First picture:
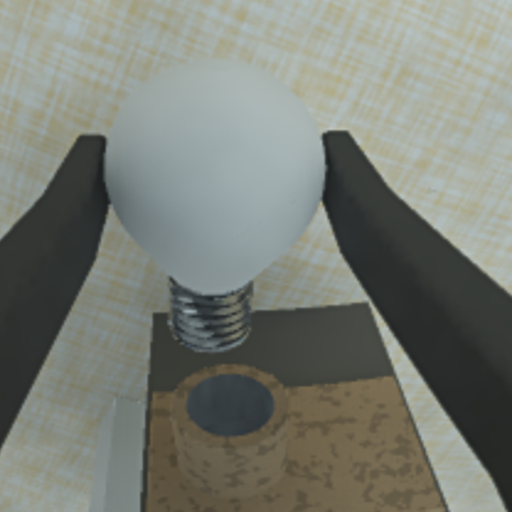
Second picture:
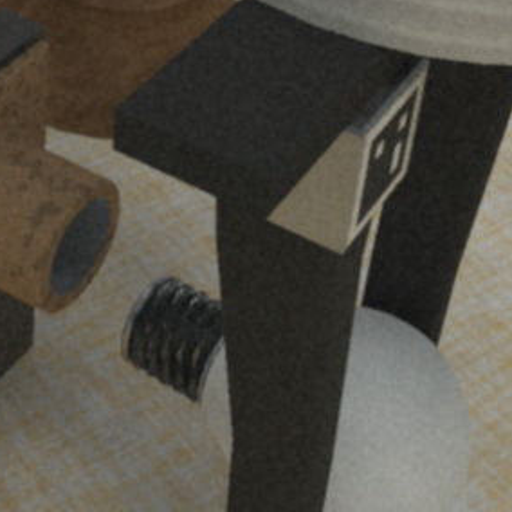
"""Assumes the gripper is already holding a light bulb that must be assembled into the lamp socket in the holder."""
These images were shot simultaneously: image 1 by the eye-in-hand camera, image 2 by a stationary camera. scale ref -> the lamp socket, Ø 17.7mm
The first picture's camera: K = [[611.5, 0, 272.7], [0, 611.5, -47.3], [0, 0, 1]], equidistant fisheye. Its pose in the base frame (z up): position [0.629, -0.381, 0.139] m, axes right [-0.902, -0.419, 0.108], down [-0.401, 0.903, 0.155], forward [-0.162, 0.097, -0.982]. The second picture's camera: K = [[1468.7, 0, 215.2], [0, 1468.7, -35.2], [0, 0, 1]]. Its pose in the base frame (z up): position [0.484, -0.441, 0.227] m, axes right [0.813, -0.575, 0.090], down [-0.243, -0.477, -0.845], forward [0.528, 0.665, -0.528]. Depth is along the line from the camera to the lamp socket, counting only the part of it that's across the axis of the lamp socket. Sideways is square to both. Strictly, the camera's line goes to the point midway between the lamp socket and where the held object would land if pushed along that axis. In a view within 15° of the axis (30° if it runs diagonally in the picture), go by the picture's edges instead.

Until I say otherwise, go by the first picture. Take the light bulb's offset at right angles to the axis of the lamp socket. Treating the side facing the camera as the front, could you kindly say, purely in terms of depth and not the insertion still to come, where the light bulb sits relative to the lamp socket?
Behind it
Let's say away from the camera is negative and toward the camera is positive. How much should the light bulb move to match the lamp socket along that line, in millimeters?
+11.8 mm
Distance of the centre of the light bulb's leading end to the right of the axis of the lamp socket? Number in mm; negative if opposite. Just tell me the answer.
-3.3
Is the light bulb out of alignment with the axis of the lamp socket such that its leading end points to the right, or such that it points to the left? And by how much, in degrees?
Left, 3°
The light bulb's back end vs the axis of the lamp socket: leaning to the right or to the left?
Right
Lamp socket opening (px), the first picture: (230, 404)
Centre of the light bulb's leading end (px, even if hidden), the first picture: (209, 327)
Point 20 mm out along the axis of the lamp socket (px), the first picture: (227, 339)
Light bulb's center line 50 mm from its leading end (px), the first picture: (217, 112)
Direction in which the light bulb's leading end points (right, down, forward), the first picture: [-0.07, 0.99, 0.15]
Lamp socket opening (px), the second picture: (81, 247)
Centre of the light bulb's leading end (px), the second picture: (147, 316)
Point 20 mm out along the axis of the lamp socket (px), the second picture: (182, 297)
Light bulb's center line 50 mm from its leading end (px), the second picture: (407, 465)
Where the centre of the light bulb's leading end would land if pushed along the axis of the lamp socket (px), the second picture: (89, 287)
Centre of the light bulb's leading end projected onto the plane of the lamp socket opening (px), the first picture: (212, 364)
